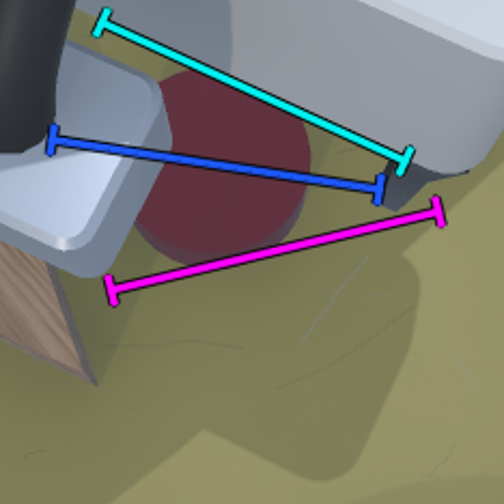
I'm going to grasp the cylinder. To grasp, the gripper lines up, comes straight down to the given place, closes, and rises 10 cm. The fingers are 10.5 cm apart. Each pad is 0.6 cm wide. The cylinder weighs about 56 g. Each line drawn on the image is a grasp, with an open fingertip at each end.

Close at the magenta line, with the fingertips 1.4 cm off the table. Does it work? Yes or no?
No
